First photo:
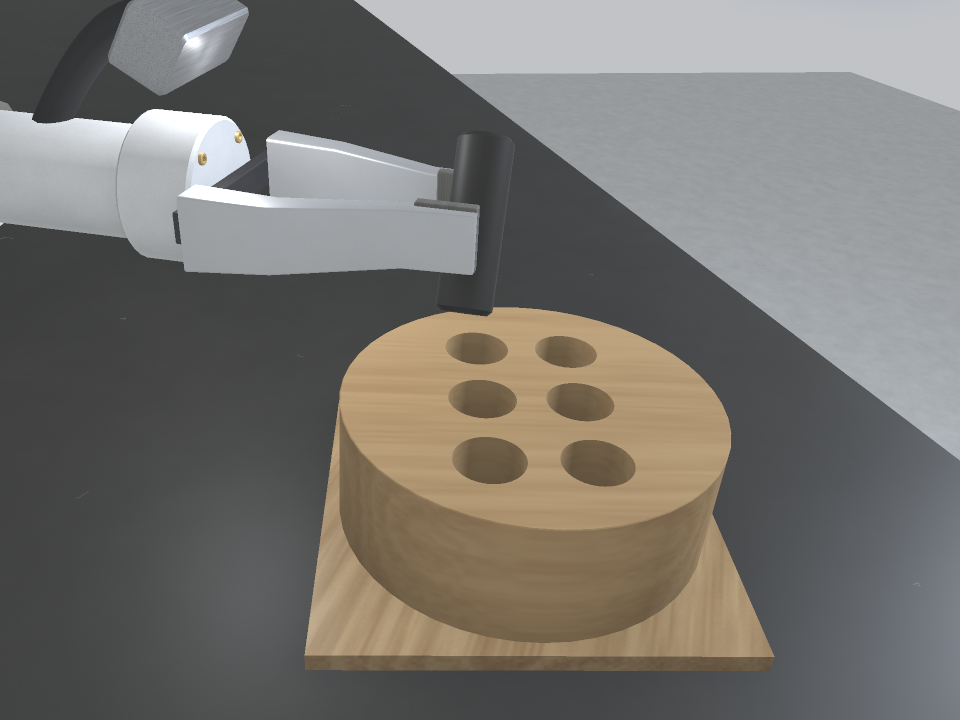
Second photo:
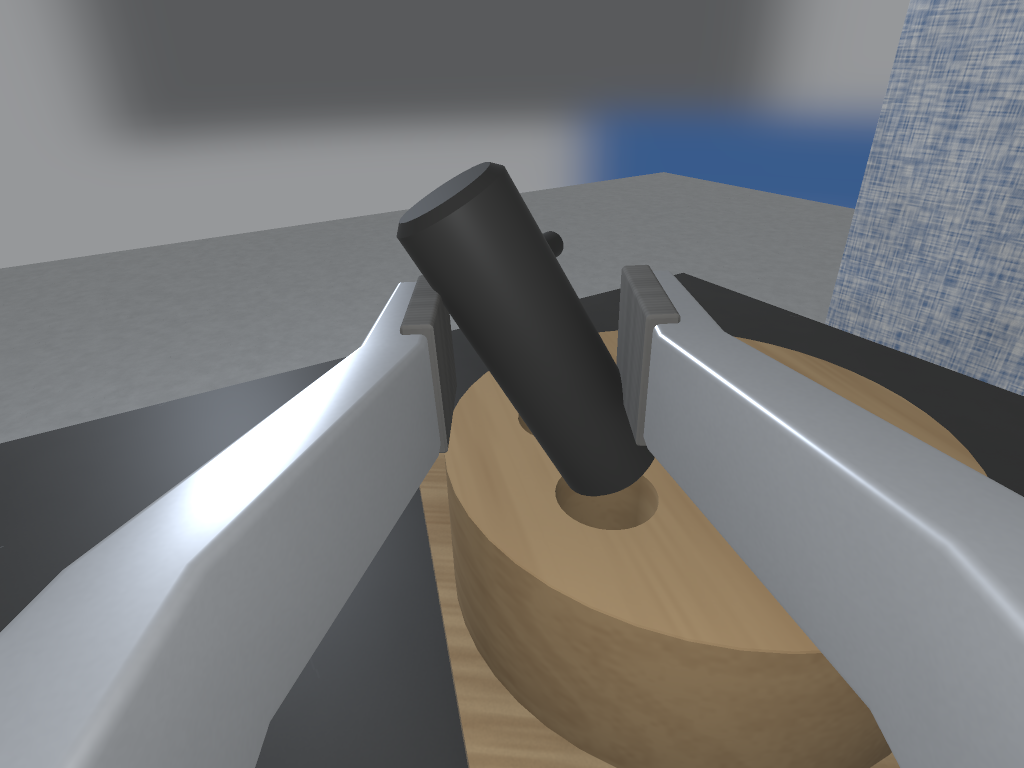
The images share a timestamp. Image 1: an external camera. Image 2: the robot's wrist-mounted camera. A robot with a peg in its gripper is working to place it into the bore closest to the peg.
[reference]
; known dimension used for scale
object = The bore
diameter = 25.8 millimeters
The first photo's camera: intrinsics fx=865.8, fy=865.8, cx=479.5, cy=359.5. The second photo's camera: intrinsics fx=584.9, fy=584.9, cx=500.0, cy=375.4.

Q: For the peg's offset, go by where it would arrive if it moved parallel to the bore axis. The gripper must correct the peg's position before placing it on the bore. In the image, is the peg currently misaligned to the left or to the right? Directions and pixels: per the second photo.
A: To the right
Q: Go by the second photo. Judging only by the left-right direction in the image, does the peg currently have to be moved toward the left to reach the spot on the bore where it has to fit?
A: Yes
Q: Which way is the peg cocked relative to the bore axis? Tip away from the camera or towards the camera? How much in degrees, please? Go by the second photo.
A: away, 8°
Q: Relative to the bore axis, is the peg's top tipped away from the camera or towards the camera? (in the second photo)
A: towards
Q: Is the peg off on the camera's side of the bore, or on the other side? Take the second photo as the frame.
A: the camera's side
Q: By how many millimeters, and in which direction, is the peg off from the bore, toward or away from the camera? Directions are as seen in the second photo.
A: 6.6 mm toward the camera
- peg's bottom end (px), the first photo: (463, 313)
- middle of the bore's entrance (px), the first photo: (476, 348)
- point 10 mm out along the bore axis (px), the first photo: (478, 326)
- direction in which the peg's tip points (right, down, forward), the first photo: [-0.13, 0.99, 0.03]
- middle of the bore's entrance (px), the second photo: (606, 493)
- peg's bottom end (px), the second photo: (613, 462)
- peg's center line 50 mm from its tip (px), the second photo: (503, 286)
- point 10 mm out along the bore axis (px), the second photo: (608, 462)
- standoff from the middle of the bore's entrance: 0.0149 m
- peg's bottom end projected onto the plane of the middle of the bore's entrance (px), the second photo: (608, 512)
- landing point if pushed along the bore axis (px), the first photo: (460, 345)
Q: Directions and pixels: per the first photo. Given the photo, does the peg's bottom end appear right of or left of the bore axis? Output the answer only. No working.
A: left
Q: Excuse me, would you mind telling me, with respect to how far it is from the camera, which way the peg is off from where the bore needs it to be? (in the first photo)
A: Too far from the camera
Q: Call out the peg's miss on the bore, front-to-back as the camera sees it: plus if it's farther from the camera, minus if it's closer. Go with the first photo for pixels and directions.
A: +1.3 mm
